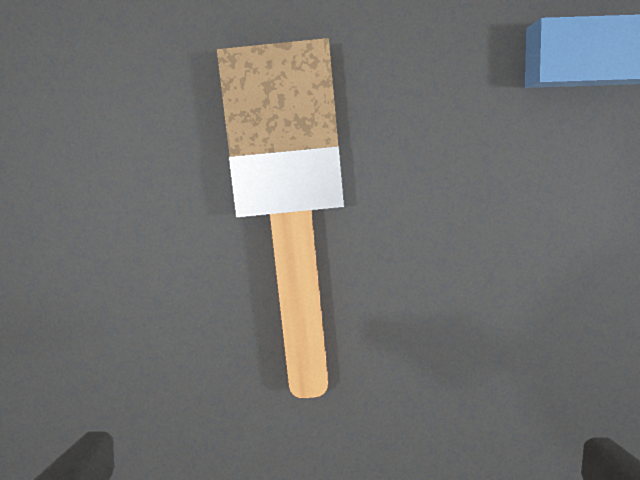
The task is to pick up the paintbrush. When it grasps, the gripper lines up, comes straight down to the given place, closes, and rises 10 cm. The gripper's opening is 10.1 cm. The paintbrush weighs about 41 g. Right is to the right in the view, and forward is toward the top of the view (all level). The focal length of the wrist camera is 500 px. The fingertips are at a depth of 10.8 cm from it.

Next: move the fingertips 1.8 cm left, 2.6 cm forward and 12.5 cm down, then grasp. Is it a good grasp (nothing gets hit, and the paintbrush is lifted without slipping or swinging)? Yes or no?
Yes

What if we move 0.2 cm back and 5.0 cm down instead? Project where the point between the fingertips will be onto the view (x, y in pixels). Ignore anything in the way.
(339, 372)

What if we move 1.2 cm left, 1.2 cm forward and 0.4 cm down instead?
(292, 395)

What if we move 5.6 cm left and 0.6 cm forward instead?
(84, 430)

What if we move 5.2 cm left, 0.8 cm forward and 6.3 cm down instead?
(182, 327)

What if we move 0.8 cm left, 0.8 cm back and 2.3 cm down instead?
(311, 432)
